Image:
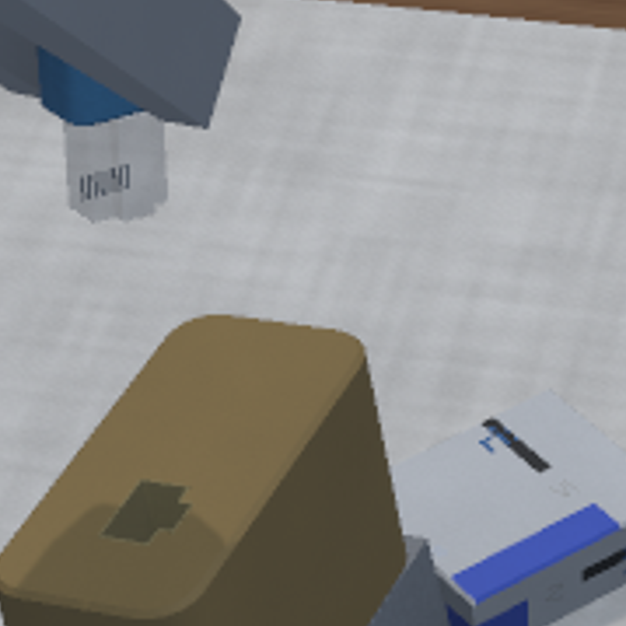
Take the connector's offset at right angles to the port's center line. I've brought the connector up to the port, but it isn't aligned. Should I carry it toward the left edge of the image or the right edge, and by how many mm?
The left edge, 6 mm
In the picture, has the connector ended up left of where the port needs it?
No
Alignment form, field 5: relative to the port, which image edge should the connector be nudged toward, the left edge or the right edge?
Left edge
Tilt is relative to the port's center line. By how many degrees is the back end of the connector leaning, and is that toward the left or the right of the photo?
9°, toward the right.
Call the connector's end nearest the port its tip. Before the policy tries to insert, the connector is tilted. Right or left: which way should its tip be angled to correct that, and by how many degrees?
Right, 9 degrees
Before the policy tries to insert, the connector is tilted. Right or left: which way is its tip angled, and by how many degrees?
Left, 9 degrees
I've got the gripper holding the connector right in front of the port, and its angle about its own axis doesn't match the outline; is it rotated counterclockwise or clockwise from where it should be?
It's rotated 30° clockwise from where it should be.
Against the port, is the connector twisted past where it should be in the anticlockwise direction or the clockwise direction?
clockwise
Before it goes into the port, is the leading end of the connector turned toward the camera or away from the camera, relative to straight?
toward
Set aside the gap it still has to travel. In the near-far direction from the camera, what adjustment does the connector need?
Move it nearer the camera.
